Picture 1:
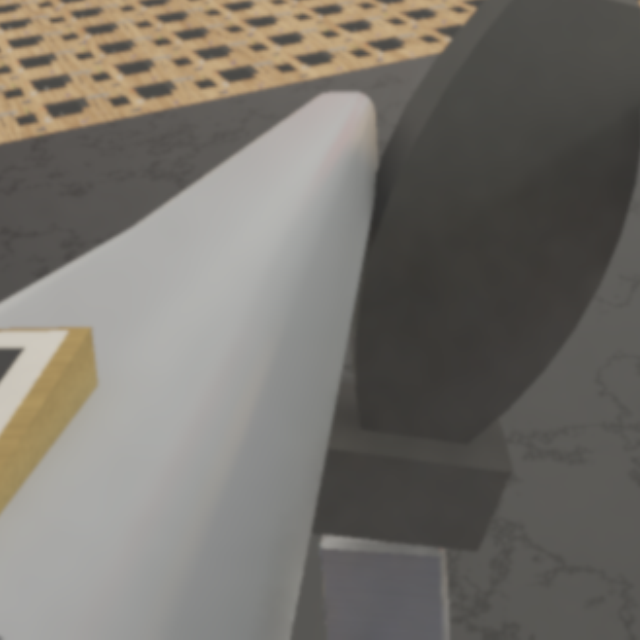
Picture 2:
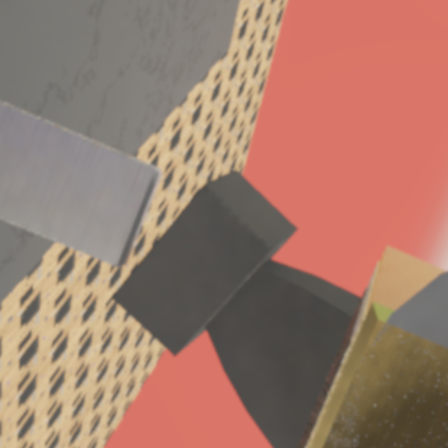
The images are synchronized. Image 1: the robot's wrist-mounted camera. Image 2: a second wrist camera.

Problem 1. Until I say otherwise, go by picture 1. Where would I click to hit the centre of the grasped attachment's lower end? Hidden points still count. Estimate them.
(381, 505)
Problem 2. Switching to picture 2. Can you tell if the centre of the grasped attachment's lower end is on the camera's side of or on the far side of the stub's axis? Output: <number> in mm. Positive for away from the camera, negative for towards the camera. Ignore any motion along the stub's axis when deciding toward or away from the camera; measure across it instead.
0.0
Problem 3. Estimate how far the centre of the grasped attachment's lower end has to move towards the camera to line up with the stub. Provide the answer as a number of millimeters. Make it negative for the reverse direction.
0.0
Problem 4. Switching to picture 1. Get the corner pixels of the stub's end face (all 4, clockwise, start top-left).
(327, 529), (440, 537), (438, 547), (324, 539)
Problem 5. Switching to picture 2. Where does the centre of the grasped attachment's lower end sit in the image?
(173, 233)
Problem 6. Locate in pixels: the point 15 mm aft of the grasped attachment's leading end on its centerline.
(248, 304)
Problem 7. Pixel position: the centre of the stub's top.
(143, 219)
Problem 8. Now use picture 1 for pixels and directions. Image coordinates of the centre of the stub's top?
(382, 538)
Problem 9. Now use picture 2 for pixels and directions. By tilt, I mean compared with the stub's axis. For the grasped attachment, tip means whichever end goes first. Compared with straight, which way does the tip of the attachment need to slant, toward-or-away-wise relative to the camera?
Away from the camera
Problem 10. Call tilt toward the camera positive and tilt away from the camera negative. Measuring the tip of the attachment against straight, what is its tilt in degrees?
+2°
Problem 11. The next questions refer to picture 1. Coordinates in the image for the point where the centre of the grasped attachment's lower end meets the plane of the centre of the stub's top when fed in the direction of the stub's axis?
(383, 538)
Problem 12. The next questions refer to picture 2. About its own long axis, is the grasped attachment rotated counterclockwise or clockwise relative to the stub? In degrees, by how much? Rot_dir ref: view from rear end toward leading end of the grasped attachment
19° counterclockwise
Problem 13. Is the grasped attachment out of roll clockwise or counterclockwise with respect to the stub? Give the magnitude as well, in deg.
19° counterclockwise
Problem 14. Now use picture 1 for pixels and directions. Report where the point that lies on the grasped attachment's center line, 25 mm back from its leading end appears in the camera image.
(445, 340)
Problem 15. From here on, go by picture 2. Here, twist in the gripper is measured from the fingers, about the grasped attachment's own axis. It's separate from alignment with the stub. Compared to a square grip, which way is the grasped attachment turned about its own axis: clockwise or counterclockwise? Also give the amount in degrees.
12° counterclockwise
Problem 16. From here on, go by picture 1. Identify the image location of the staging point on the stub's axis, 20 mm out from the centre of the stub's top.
(374, 396)
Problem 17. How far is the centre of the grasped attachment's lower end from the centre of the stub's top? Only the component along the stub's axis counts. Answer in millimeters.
4.7 mm
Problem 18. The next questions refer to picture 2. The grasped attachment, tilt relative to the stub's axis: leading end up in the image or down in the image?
up
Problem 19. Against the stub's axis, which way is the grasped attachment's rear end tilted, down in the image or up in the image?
down
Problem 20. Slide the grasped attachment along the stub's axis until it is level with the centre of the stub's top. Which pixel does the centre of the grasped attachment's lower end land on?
(142, 220)
